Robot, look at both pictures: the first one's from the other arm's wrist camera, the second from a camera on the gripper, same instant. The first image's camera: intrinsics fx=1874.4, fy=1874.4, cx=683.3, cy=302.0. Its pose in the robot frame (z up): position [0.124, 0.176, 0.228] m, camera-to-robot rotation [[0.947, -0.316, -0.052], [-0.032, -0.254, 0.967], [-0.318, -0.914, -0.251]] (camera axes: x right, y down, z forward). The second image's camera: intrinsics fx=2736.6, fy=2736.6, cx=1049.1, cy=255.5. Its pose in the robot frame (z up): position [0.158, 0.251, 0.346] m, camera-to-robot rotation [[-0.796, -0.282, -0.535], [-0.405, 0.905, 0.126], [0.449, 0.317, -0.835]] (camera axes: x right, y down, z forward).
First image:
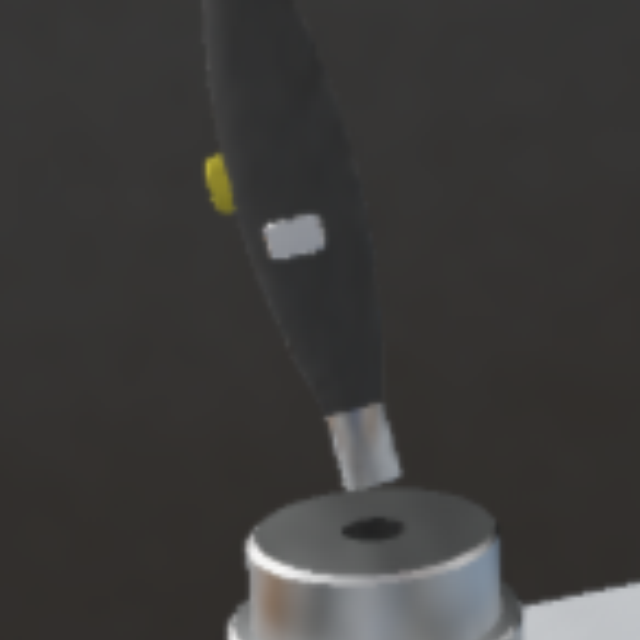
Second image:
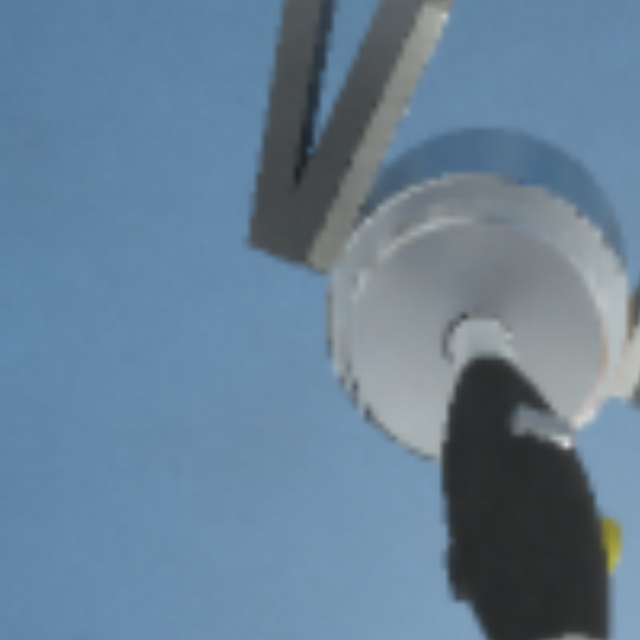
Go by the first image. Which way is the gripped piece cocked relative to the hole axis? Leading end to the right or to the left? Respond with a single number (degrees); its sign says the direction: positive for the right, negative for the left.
+12
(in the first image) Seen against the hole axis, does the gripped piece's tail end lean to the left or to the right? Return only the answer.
left
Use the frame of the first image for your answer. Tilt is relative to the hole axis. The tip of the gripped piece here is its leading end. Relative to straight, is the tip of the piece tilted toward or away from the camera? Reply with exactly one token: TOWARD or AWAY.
TOWARD
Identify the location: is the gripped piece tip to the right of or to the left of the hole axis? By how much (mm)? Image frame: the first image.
right, 0.1 mm
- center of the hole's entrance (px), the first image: x=374, y=529
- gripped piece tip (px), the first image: x=373, y=482
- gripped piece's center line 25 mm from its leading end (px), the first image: x=273, y=105
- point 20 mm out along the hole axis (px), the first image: x=360, y=231
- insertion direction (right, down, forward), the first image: [0.00, 0.97, 0.25]
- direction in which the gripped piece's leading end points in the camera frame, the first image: [0.25, 0.97, 0.06]
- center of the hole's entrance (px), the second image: x=476, y=344
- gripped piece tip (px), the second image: x=477, y=340
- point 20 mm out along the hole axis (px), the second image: x=466, y=432
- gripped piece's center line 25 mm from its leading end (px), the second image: x=536, y=572
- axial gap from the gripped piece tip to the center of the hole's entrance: 3.7 mm
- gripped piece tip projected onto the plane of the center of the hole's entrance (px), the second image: x=479, y=326
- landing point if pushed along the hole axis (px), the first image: x=376, y=535
